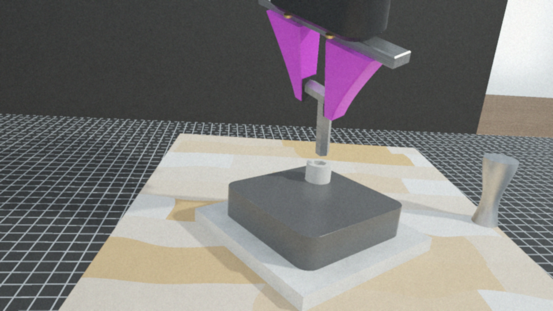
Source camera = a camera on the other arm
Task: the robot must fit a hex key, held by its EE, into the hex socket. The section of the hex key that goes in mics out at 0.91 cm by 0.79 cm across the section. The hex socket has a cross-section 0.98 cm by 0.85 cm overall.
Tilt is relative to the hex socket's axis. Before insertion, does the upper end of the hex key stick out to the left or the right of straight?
left
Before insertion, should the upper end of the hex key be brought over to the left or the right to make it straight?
right
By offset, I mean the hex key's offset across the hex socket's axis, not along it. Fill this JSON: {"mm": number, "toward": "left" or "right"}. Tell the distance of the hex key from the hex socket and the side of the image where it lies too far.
{"mm": 1.0, "toward": "right"}
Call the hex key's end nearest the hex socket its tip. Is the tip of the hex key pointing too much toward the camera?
No
